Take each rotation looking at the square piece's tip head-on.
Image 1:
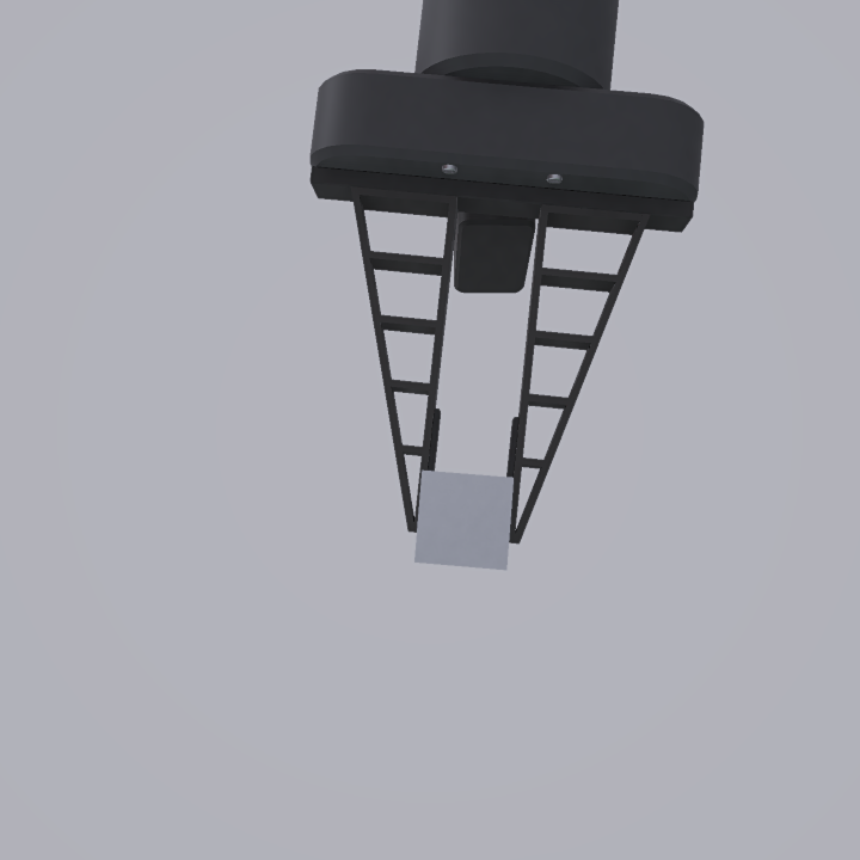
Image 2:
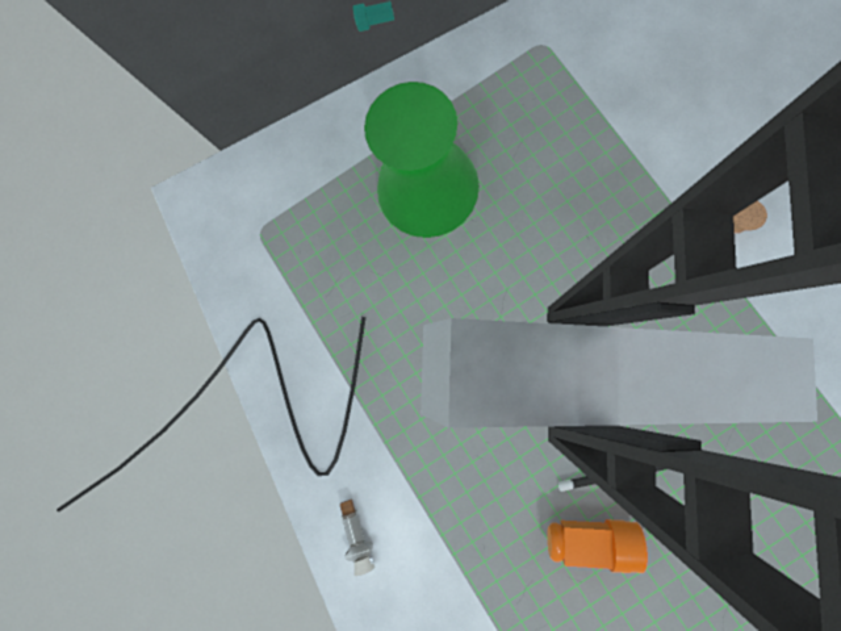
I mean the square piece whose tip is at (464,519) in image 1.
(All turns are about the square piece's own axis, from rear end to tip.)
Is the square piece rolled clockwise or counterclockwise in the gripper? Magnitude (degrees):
2 degrees counterclockwise

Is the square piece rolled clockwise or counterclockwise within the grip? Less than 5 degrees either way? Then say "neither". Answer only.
neither
